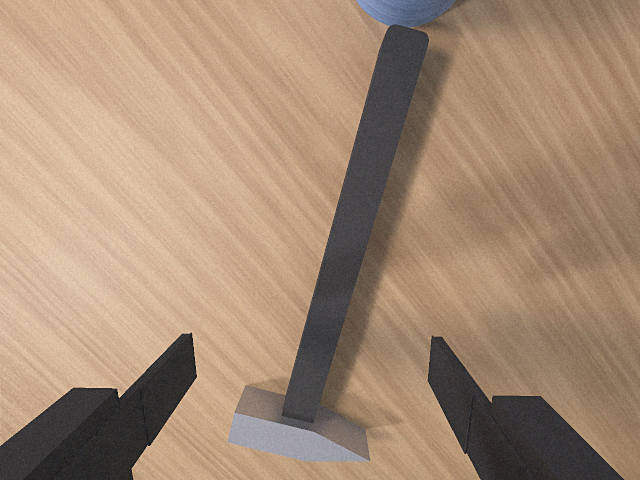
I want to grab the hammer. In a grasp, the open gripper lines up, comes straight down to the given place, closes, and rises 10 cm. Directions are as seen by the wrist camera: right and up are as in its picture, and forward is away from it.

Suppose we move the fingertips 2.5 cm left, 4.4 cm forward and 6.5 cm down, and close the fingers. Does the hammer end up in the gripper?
No

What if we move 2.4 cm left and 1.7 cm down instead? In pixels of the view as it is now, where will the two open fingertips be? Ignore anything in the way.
(143, 392) and (376, 396)

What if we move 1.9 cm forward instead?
(211, 339) and (414, 342)

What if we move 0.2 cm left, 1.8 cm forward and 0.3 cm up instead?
(207, 335) and (412, 337)
